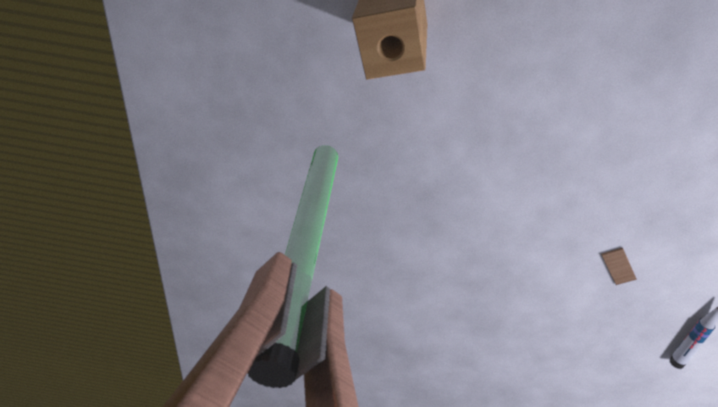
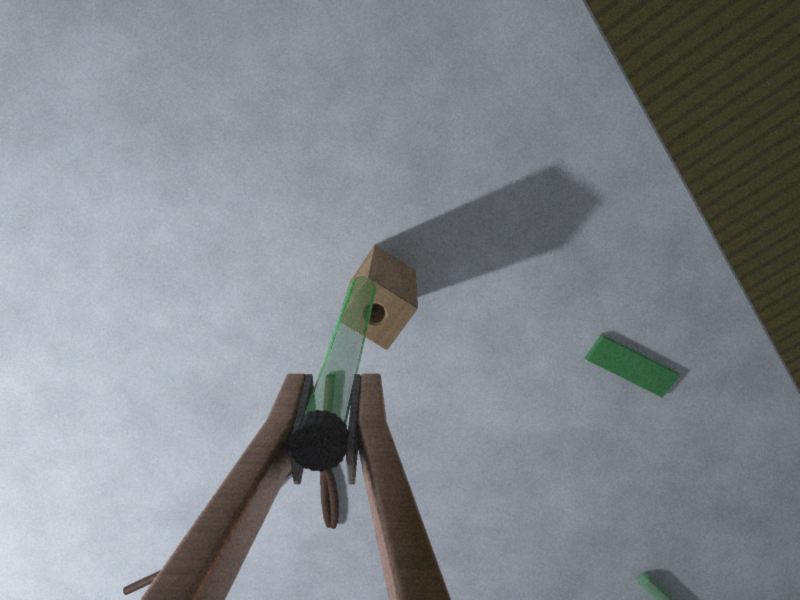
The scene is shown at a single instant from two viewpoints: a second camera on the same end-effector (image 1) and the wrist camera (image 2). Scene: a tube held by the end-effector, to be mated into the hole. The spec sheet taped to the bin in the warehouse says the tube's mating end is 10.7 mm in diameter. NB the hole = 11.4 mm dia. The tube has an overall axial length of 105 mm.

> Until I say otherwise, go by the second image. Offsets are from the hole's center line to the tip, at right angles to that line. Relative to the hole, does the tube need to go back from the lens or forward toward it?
Back from the lens, 33.7 mm.
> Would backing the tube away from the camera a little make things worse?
No
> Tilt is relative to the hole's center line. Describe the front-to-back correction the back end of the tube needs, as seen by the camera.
Leaning toward the camera
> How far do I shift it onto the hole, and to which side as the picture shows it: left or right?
7.5 mm to the right
